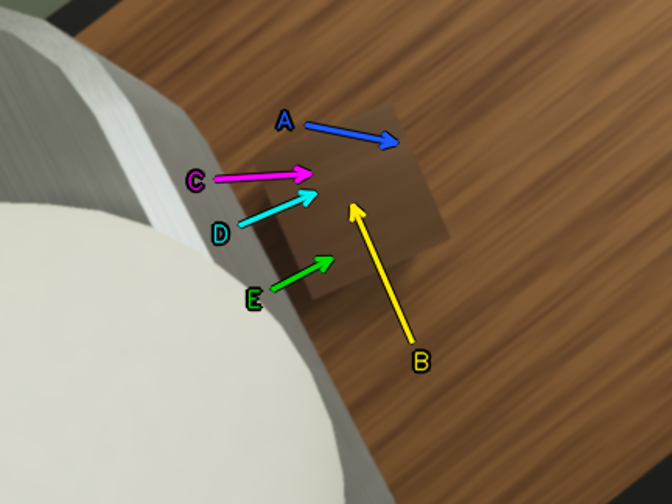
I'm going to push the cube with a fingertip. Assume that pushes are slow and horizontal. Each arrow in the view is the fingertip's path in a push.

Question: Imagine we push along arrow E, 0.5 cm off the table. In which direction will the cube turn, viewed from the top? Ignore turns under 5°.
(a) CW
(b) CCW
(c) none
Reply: b
